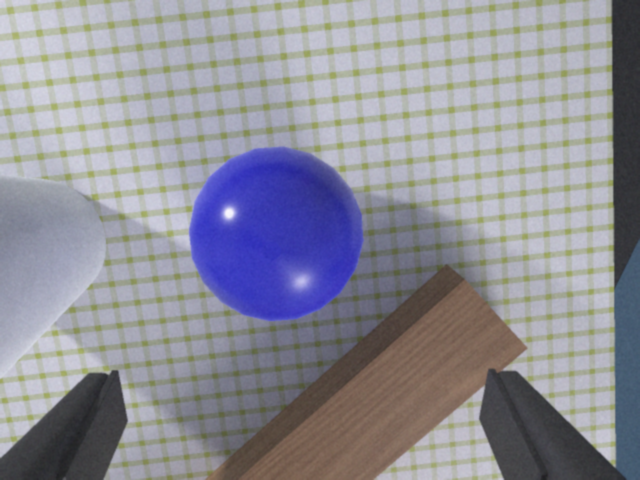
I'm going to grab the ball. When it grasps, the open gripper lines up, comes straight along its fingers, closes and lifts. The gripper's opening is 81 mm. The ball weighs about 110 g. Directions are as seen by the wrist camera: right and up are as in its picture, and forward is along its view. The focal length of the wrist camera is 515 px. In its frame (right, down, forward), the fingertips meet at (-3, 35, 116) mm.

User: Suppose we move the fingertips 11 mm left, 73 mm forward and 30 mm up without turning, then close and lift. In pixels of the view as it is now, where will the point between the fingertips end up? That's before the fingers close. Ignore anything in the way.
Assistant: (280, 253)

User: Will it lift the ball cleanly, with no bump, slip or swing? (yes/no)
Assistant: no
